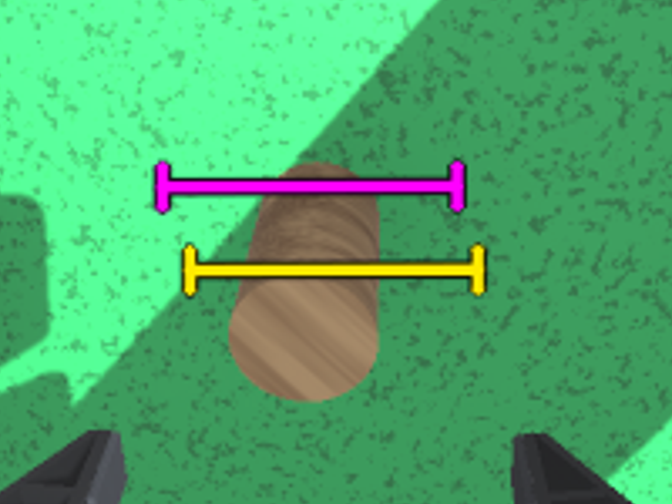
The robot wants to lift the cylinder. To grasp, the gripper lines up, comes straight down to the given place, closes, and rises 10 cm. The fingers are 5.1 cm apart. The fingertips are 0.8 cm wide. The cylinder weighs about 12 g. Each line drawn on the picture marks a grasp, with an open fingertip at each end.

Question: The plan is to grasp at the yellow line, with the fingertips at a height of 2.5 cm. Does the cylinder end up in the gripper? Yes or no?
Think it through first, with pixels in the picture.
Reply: Open fingertips: (189, 270) and (478, 269)
Way in: clear.
The fingers overlap it by 2.2 cm from their tips.
Width at the pads: 2.3 cm
Once gripped, the pads press on it head-on.
Weight: about 12 g
Center of mass: (312, 272), 0.1 cm horizontally from the middle of where it's gripped
The pads can hold that.
Answer: Yes
